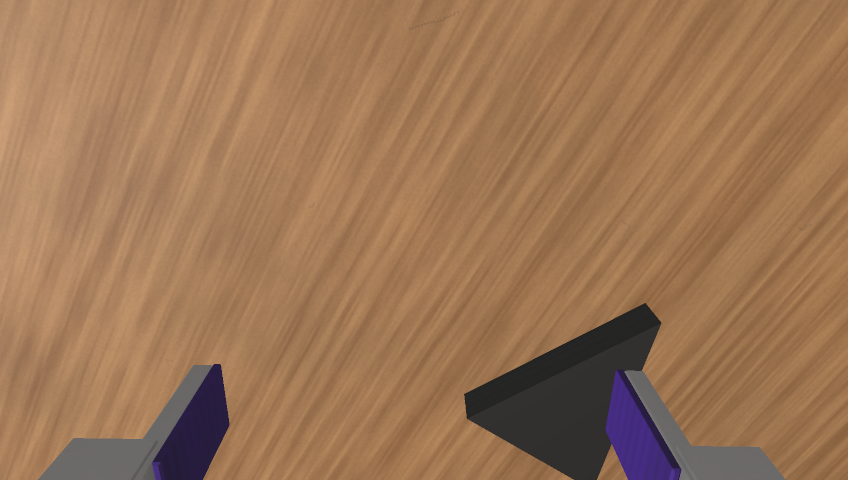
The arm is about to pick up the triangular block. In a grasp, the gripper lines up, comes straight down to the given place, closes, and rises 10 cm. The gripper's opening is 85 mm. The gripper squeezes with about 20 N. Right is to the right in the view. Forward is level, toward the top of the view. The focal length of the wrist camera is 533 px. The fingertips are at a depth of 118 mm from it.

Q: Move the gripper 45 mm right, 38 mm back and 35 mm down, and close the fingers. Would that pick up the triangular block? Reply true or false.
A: false

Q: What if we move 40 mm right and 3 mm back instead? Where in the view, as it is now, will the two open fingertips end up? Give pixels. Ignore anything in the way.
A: (408, 406) and (788, 411)
